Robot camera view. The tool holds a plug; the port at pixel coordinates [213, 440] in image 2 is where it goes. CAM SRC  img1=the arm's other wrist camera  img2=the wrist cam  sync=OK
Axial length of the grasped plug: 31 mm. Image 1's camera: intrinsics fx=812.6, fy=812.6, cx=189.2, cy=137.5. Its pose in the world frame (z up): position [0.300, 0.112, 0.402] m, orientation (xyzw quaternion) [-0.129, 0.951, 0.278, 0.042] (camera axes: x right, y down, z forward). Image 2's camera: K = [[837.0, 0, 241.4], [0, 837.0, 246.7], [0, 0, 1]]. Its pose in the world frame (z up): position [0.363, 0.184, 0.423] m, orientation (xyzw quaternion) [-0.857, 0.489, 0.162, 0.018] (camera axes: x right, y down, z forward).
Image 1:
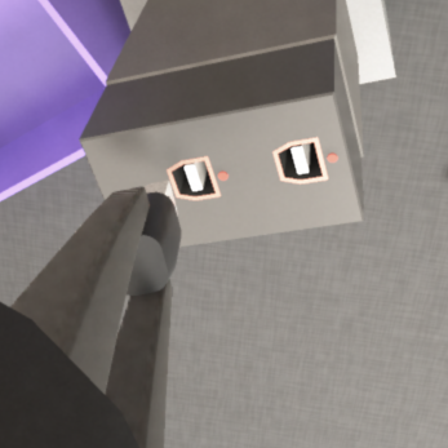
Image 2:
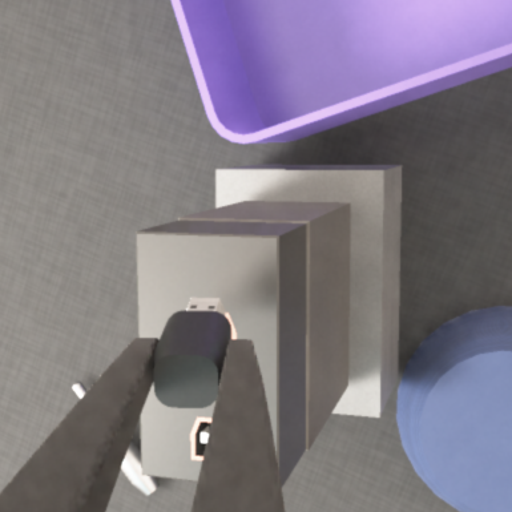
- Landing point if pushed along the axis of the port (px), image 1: [163, 178]
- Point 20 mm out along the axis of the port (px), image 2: [179, 476]
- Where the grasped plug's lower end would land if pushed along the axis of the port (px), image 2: [219, 306]
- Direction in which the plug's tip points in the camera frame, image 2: [0.07, -0.28, 0.96]
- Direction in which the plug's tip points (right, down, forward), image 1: [0.07, -0.28, 0.96]
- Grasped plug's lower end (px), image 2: [206, 314]
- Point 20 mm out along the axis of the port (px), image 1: [295, 220]
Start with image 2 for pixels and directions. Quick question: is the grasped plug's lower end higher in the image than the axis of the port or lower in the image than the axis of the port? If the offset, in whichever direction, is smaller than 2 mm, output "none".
Higher
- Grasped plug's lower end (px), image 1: [156, 200]
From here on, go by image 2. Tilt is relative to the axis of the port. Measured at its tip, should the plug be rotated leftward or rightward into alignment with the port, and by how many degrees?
Rightward, 13°
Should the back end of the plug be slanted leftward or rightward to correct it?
It should be slanted leftward.
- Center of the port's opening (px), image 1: [299, 162]
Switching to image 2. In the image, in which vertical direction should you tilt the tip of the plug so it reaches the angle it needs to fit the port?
Down
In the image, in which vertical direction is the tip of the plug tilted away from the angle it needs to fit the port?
Up
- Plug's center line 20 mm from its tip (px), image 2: [194, 354]
